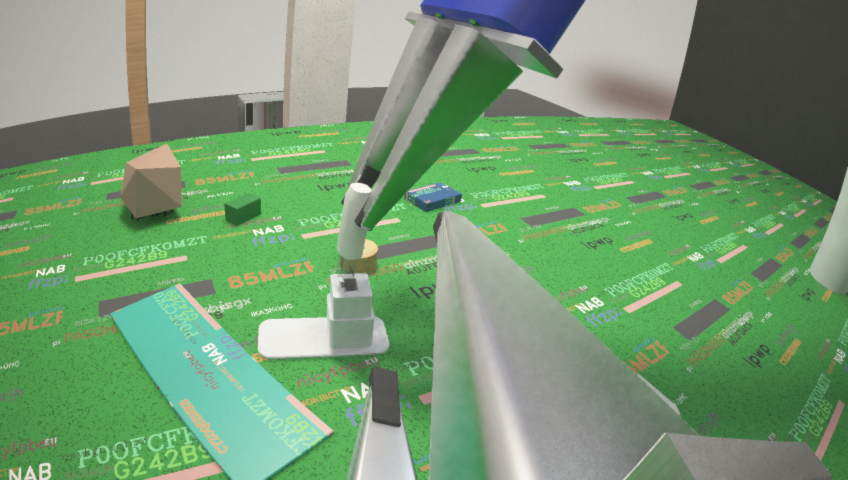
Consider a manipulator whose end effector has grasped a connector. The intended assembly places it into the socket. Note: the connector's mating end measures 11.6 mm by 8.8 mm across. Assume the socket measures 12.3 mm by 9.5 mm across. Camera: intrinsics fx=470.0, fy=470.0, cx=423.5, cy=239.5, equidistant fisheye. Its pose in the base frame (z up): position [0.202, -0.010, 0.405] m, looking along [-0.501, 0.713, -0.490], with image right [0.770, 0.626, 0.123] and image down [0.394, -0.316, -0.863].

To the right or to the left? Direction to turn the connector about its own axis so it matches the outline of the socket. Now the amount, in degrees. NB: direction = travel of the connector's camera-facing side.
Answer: Left, 13°
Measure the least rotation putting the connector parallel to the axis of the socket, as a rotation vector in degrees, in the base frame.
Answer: [6, -3, 0]
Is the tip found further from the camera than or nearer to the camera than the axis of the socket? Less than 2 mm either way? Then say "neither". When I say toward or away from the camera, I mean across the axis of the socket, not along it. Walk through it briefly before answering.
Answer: Tip at (345, 274), socket at (350, 284)
Gap along the axis ≈ 7.4 mm
Pushed straight in, it lands at (345, 284)
Its miss has a component of 0.5 px nearer to the camera
Scale that way ≈ 0.99 px/mm
Offset = 0.5 / 0.99 = 0.5 mm
=> neither
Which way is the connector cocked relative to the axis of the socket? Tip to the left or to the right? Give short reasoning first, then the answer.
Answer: Tip at (345, 274)
50 mm back along its center line: (359, 196)
If it were straight, that would be at (349, 196)
The difference has a component of 10.0 px to the right
At about 1.88 px/mm, that's 10.0 / 1.88 = 5.3 mm
Its rear end leans asin(5.3 / 50) = 6° that way, so its tip points to the left
=> Left
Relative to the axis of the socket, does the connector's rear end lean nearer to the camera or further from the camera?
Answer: Further
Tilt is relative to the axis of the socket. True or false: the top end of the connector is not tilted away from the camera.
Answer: False
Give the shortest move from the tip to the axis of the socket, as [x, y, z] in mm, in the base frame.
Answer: [2.0, 2.8, 0.0]
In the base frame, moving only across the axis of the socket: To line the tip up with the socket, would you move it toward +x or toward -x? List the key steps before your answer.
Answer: Move to the right ≈ 3.4 mm, along [0.70, 0.71, 0.00]
Move further from the camera ≈ 0.5 mm, along [-0.71, 0.70, 0.00]
x: 3.4 × 0.7 + 0.5 × -0.71 = 2.0 mm
=> +x
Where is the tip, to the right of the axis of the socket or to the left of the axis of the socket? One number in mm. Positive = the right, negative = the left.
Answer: -3.4
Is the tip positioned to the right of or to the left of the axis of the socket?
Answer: Left
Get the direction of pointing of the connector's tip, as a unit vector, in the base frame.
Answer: [-0.05, -0.10, -0.99]
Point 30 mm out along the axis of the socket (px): (353, 240)
